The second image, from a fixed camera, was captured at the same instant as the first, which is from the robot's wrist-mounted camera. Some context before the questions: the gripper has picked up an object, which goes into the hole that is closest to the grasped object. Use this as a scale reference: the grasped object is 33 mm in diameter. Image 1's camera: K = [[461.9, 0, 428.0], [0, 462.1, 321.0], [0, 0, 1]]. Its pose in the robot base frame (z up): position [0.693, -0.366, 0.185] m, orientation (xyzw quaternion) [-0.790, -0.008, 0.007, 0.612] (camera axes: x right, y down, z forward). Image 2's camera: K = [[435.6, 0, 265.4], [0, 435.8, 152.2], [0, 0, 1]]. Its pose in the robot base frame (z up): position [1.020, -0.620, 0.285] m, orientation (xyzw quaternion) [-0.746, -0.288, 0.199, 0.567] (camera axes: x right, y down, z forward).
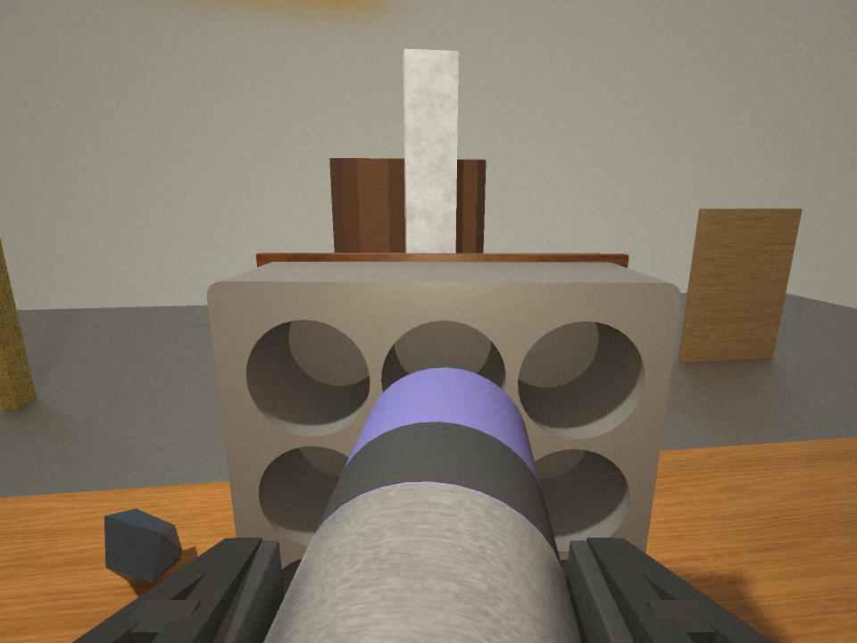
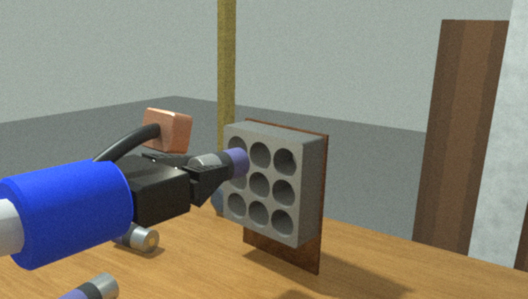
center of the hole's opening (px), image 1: (443, 381)
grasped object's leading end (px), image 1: (445, 443)
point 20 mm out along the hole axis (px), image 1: (444, 413)
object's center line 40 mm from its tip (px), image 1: (429, 612)
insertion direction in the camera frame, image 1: [0.02, -0.25, 0.97]
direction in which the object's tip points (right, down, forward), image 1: [0.08, -0.25, 0.97]
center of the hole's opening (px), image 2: (260, 155)
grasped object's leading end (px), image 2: (240, 161)
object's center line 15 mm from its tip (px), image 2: (230, 164)
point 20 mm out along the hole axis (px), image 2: (248, 159)
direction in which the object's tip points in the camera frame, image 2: [0.70, -0.18, 0.69]
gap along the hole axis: 34 mm
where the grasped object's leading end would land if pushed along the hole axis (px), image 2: (260, 155)
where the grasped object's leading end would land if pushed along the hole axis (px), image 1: (443, 381)
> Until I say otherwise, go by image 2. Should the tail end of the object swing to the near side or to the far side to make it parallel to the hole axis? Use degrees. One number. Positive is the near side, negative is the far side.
+3
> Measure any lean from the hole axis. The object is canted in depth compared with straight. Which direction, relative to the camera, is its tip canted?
Toward the camera
